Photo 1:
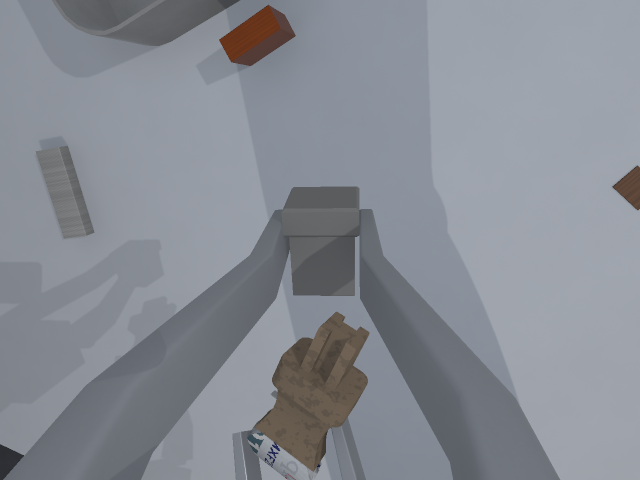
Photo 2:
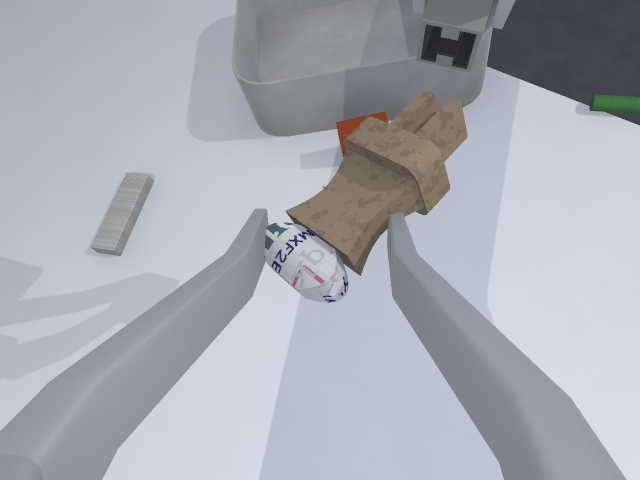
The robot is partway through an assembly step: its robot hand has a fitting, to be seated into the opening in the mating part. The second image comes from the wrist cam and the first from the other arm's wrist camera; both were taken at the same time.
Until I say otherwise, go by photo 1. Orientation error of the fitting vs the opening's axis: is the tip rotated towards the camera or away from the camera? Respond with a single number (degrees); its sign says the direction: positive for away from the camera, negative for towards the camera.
-0.9

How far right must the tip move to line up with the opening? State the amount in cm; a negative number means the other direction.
-0.65

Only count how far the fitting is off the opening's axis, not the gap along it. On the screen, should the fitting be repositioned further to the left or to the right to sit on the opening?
It should be repositioned further to the left.

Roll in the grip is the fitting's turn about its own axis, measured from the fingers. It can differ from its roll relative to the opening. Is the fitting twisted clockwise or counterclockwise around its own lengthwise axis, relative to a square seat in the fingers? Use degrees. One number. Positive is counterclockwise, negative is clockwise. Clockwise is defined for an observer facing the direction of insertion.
24.0
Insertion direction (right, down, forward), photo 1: [-0.04, -0.91, -0.40]
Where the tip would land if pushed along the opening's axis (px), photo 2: [463, 59]
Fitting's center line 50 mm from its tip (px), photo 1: [298, 423]
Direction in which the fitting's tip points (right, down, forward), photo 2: [0.68, -0.71, 0.17]
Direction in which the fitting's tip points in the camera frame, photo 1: [0.36, -0.84, -0.40]
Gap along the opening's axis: 2.19 cm

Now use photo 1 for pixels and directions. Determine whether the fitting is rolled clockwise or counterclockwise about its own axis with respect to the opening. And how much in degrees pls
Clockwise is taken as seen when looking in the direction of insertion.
Counterclockwise, 22.7°
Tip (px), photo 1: [345, 329]
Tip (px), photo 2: [446, 112]
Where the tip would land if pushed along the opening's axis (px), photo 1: [344, 275]
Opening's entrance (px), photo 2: [447, 47]
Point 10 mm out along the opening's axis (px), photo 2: [438, 71]

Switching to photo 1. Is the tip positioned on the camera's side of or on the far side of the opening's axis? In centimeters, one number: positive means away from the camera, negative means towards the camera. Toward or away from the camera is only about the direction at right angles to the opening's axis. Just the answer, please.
0.34

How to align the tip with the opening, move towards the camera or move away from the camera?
Towards
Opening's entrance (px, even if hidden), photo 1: [325, 281]
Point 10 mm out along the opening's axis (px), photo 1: [326, 306]

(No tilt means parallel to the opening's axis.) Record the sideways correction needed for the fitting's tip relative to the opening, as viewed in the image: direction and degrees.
Left, 23.3°

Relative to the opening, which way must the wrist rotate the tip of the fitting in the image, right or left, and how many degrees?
Left, 23.3 degrees
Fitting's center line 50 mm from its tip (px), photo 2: [343, 219]

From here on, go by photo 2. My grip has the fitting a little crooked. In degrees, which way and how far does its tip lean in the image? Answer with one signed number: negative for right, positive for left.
-23.3°

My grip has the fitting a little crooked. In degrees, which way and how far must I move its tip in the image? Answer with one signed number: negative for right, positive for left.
23.3°

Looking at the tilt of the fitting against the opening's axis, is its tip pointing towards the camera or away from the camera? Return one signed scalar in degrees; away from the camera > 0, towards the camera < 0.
-0.9

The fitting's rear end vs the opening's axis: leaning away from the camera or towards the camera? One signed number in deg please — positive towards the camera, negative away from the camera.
-0.9
